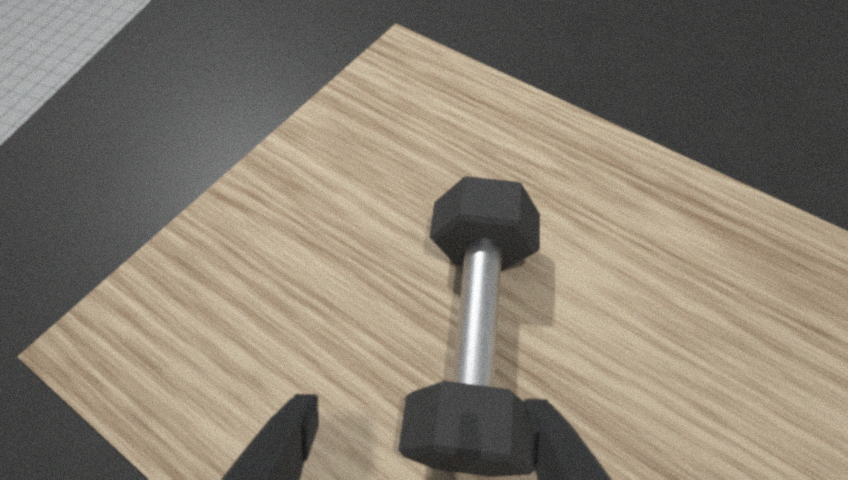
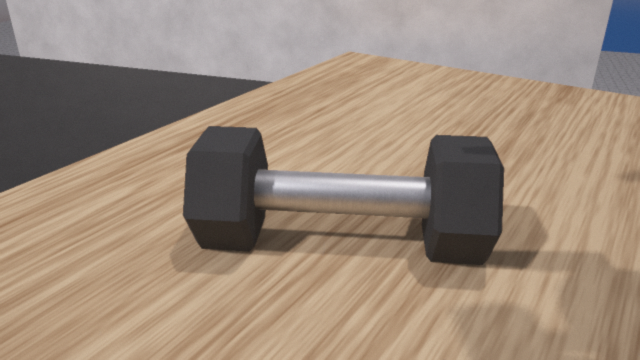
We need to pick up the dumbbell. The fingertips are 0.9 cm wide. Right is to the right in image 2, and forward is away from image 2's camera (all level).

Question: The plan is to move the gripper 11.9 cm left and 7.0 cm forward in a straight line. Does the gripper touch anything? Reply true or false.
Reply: false
